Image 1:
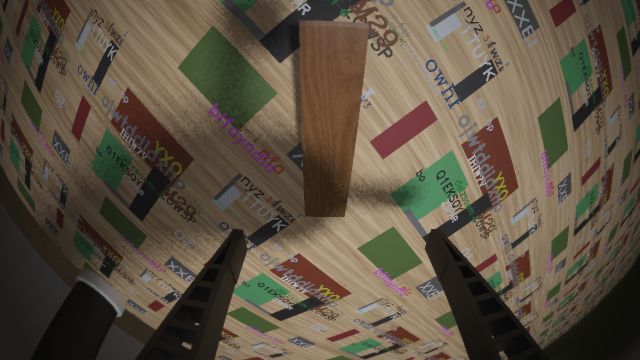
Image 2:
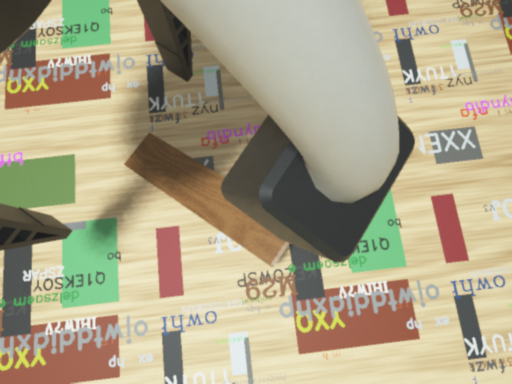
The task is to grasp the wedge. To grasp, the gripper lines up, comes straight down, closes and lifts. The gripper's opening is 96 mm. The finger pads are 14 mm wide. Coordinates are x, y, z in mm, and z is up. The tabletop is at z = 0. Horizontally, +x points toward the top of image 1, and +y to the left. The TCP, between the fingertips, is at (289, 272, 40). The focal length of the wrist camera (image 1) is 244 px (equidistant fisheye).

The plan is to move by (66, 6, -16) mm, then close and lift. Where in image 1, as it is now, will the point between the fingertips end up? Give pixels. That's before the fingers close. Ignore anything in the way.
(329, 100)

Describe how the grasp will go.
It's held firmly, and lifts cleanly.

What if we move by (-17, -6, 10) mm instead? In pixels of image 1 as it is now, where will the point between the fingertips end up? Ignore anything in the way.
(350, 278)

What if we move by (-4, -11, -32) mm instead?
(354, 212)

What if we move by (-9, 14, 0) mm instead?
(311, 254)

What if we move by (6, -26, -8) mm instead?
(388, 222)

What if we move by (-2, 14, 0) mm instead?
(310, 245)

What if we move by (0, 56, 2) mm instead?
(230, 242)

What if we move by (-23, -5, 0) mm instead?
(345, 271)
